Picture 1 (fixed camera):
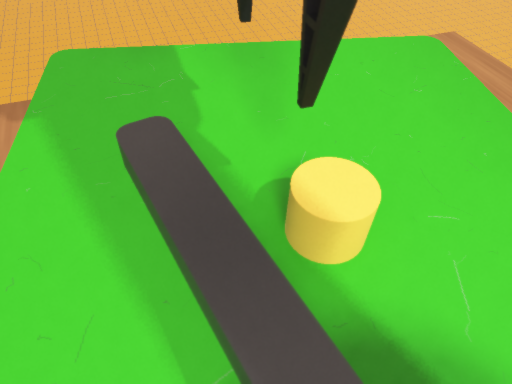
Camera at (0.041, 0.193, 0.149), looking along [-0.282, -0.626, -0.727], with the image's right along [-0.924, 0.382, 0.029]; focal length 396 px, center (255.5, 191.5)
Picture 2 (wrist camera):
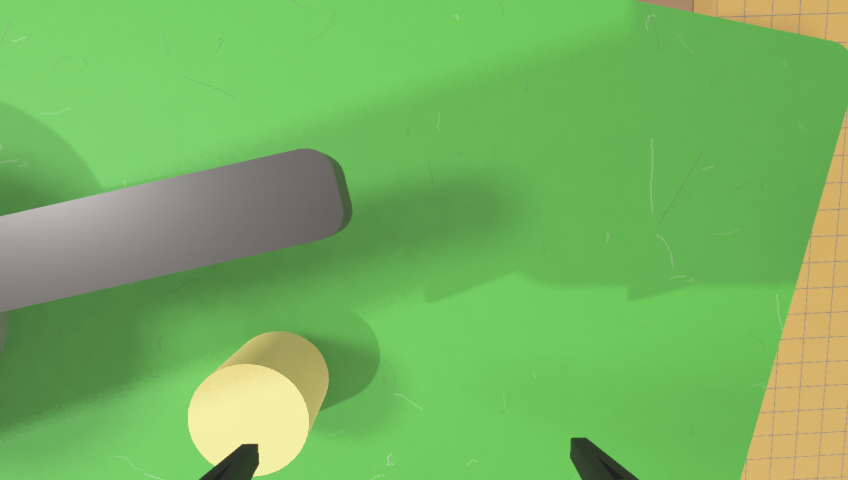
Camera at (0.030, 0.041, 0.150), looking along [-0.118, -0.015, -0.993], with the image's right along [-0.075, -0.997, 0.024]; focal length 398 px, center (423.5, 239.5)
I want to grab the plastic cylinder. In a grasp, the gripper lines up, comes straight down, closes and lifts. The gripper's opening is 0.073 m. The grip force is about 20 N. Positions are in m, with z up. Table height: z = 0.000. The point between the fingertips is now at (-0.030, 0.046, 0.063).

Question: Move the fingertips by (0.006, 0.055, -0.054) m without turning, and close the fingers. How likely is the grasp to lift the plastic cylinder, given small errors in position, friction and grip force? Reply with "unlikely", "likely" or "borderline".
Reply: borderline

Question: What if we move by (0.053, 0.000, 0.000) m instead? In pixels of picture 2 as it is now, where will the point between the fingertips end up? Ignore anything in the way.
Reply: (397, 225)
